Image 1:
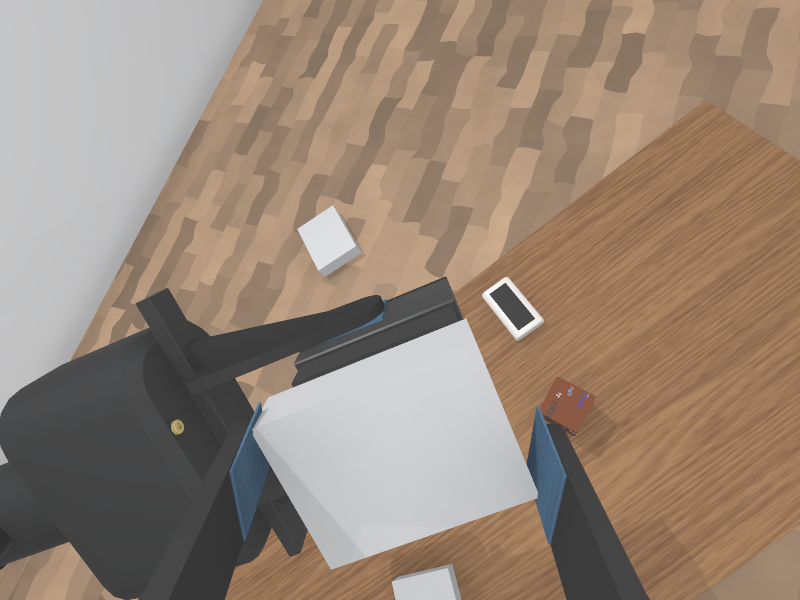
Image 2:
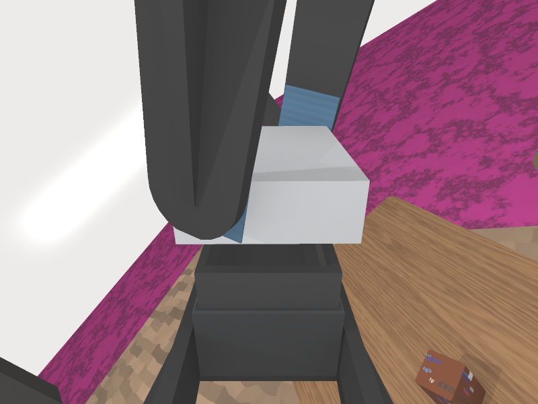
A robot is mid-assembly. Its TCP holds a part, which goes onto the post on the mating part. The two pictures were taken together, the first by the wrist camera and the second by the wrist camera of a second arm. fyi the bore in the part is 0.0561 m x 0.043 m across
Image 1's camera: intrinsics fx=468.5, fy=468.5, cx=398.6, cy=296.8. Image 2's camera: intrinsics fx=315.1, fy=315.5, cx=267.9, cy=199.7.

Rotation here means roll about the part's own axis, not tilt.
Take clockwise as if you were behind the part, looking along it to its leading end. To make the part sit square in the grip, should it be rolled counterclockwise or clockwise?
Clockwise

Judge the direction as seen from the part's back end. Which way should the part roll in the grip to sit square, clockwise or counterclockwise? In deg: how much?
Clockwise, 24°

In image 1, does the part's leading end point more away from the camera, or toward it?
Away

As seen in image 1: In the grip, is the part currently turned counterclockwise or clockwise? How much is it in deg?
Counterclockwise, 24°

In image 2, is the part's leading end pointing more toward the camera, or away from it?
Away
